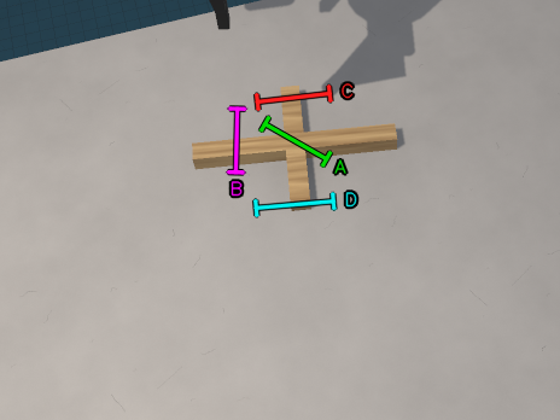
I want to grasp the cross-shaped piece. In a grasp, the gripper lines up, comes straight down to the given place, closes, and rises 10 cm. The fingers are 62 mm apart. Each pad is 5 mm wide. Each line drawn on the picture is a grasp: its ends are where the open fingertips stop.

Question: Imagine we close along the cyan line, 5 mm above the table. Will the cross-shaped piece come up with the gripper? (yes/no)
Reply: yes
